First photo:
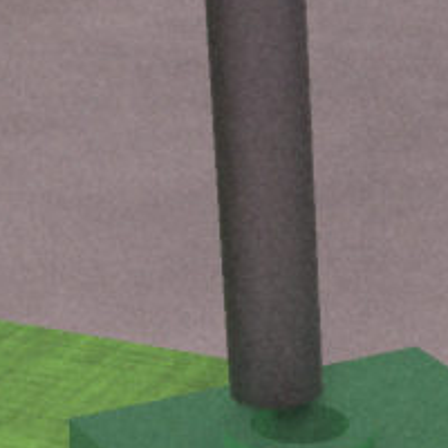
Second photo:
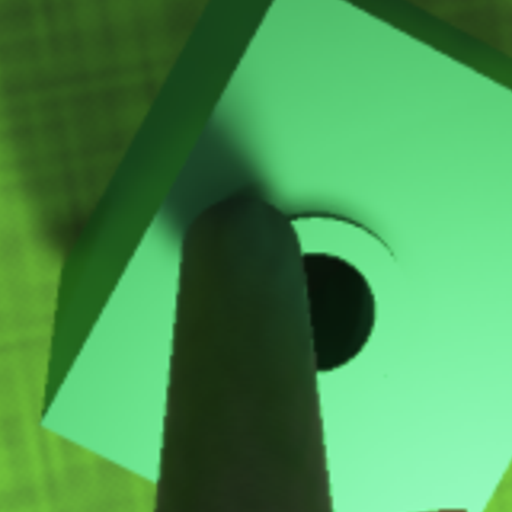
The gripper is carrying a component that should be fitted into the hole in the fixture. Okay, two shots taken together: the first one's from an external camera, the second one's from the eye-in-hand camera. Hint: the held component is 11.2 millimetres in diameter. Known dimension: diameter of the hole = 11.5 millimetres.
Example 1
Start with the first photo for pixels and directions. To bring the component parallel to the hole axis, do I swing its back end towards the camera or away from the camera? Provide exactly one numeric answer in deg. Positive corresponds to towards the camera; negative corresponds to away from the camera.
1
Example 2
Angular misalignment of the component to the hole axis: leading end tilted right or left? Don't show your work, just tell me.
right
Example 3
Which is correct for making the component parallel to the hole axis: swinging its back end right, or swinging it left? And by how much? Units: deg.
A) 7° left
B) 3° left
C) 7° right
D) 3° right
D
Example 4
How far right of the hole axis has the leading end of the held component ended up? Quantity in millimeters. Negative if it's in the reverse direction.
-3
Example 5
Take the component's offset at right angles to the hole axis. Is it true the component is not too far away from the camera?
No
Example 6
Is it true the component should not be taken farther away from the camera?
Yes
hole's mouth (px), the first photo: (300, 423)
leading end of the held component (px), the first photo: (276, 390)
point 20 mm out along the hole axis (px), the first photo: (301, 261)
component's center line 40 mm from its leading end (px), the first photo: (258, 58)
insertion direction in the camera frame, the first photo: [-0.04, 0.89, 0.45]
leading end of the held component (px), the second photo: (241, 256)
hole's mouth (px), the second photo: (314, 313)
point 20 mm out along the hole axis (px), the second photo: (339, 391)
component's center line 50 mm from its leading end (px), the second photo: (243, 486)
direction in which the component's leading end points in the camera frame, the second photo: [-0.02, -0.08, 1.00]
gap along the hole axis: 0 mm
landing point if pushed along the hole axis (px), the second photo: (241, 255)
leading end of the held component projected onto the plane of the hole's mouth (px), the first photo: (276, 393)
